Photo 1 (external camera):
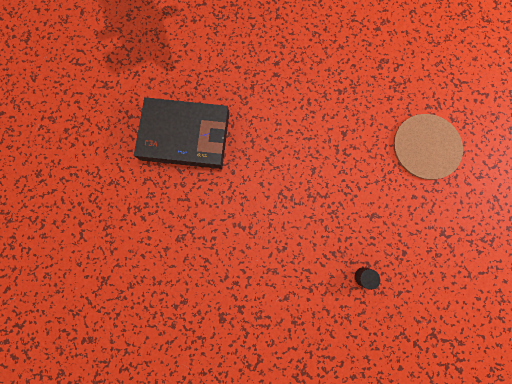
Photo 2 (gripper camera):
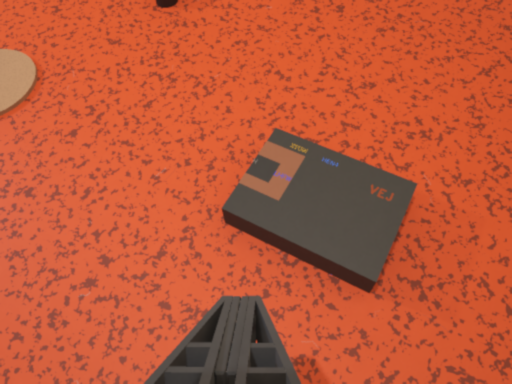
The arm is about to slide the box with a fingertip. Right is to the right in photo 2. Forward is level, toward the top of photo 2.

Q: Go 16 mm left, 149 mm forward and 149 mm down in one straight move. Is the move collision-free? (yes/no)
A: no
